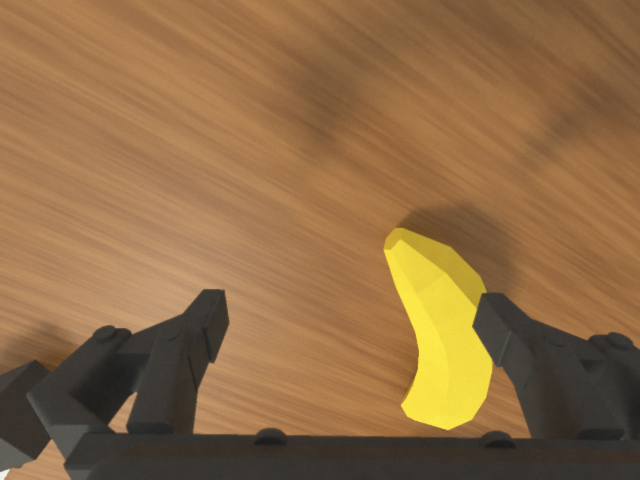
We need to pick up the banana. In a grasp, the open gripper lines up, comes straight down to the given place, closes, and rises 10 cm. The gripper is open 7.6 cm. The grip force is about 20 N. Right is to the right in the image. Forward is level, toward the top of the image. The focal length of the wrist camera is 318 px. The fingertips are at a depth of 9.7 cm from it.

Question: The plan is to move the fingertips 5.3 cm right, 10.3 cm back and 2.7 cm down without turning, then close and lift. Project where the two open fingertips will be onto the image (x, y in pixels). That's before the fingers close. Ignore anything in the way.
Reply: (366, 431) and (511, 433)

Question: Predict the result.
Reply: A finger catches its edge, and pushes it aside.
